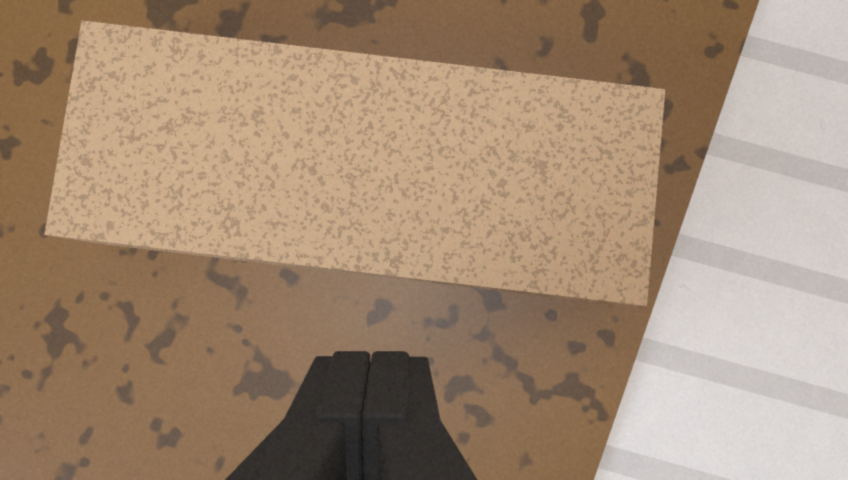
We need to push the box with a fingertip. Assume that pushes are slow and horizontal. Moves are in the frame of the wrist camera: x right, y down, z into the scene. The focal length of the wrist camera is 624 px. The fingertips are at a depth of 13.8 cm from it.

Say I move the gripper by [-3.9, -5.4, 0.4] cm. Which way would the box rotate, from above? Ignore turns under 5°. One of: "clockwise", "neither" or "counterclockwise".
clockwise
